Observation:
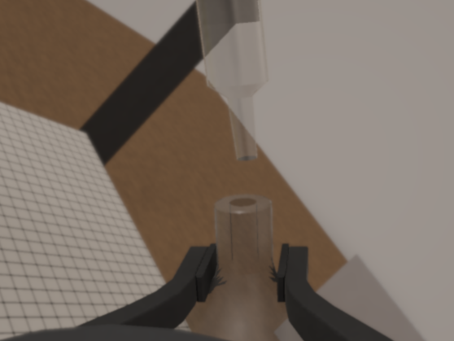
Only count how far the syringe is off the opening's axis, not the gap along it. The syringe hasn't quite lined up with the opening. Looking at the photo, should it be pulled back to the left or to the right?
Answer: It should be pulled back to the left.
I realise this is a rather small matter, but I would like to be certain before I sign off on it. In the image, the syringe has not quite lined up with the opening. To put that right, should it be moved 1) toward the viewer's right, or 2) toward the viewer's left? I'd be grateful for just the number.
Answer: 2
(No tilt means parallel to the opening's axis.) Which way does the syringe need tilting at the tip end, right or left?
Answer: Left
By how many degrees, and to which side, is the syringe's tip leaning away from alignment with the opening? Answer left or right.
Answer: 5 degrees, right
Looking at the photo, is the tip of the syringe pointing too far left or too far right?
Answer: It's pointing too far right.
